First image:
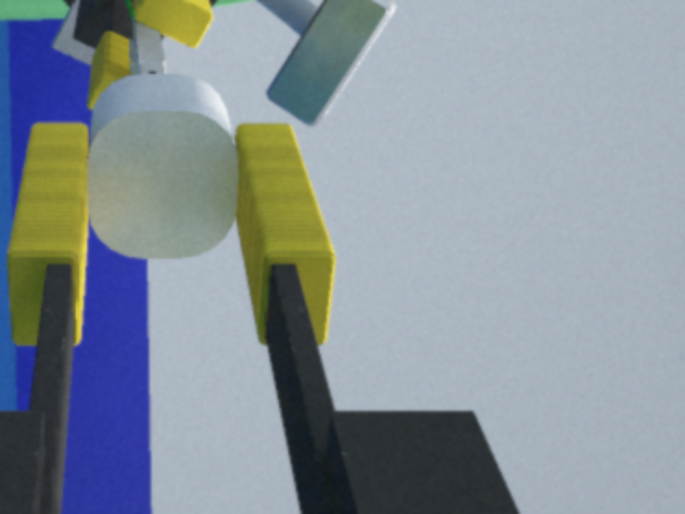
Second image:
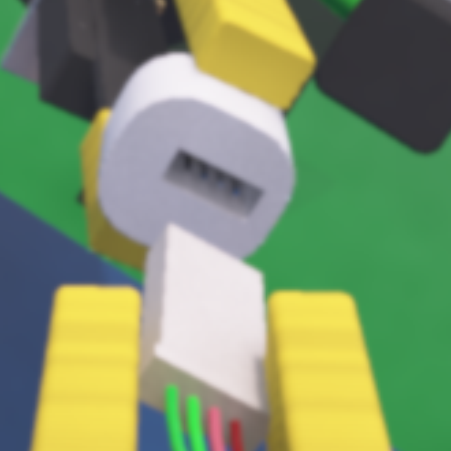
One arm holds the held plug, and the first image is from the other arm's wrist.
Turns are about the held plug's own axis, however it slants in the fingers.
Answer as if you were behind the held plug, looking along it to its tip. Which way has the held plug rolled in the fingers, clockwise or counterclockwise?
Clockwise
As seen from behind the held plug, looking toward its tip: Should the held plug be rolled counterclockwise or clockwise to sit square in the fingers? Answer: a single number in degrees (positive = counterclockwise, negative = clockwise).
+30
